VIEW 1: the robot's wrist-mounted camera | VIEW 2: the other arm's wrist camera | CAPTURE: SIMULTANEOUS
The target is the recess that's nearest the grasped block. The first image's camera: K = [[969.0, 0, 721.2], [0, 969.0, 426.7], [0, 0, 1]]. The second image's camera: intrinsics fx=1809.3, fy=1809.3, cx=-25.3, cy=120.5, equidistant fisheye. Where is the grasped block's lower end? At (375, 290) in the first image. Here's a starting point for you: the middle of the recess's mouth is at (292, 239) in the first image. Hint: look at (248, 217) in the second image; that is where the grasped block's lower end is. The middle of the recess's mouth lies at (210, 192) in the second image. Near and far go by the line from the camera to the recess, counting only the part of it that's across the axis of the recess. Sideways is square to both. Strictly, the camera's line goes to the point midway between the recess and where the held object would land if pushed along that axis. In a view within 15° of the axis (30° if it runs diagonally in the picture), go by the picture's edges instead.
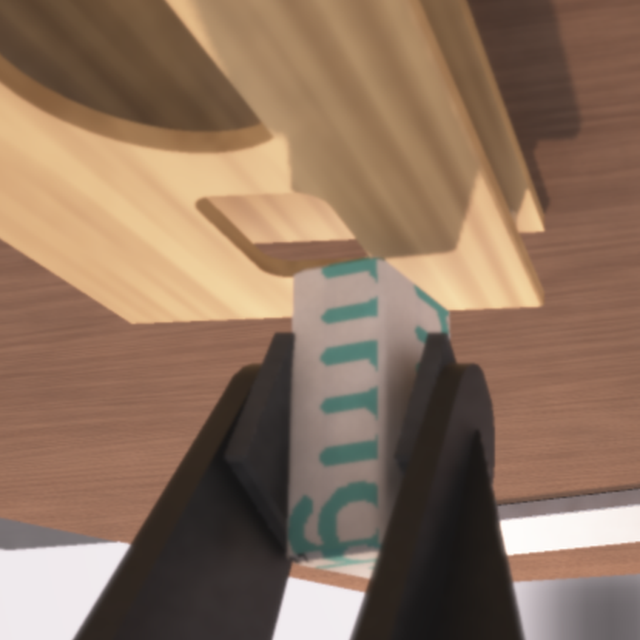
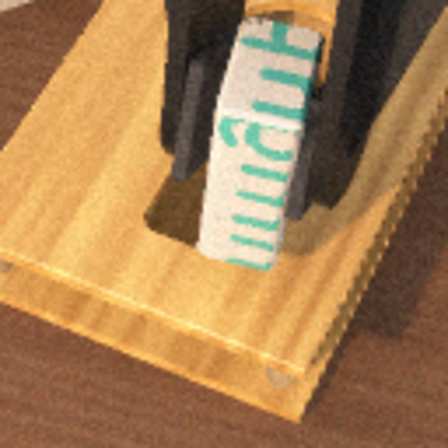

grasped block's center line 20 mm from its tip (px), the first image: (376, 439)
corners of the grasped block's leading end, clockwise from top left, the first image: (297, 270), (378, 254), (445, 308), (373, 321)
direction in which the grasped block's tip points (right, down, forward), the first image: [-0.10, -0.96, 0.27]
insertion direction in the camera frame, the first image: [-0.05, -0.96, 0.28]
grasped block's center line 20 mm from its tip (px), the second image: (261, 137)
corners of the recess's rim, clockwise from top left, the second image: (195, 128), (280, 160), (225, 259), (136, 225)
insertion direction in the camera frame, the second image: [0.07, 0.64, 0.76]
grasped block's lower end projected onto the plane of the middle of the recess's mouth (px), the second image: (246, 236)
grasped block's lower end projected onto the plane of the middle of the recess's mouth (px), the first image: (377, 255)
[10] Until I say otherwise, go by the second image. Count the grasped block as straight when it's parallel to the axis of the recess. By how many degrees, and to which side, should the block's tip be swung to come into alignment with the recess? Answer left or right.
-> 2.9 degrees, right
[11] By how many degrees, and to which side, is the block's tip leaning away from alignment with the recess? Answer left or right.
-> 2.9 degrees, left
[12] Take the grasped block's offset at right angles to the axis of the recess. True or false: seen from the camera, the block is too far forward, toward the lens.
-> True
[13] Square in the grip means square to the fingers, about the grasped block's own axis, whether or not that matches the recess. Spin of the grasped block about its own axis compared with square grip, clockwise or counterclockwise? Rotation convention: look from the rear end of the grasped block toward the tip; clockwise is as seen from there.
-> counterclockwise
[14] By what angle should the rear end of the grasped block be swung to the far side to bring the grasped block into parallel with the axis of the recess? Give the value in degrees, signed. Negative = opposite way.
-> 1.2
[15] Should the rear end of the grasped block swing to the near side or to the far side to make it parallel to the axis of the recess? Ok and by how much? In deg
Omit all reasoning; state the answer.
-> 1.2 degrees to the far side
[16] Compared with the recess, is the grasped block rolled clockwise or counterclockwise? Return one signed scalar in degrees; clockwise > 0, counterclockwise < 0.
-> -11.1
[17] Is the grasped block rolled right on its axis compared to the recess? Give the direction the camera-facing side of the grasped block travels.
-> yes
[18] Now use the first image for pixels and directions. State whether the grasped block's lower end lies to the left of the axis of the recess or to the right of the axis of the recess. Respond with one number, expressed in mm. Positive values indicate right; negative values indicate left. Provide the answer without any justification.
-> 10.2
